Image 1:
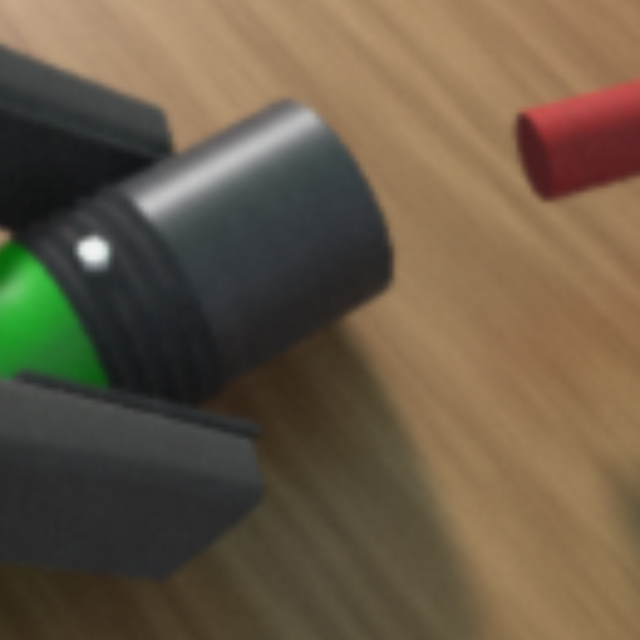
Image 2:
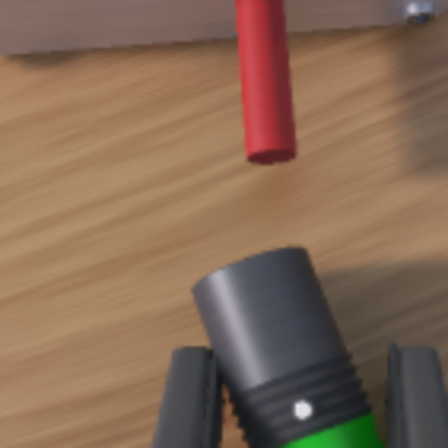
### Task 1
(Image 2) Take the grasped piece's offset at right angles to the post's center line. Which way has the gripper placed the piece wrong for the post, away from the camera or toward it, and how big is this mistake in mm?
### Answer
Away from the camera, 6 mm.
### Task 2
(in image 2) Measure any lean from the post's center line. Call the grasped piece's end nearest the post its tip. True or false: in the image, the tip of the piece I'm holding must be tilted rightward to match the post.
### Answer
True
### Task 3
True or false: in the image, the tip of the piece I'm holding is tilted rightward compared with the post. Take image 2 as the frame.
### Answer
False
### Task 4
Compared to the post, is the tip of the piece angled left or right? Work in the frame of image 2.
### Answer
Left.
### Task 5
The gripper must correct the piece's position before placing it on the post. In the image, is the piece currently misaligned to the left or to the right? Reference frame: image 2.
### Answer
To the left
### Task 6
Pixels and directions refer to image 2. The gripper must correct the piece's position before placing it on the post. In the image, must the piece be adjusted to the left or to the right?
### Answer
To the right
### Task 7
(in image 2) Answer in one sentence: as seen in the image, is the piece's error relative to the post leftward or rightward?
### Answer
Its error is leftward.
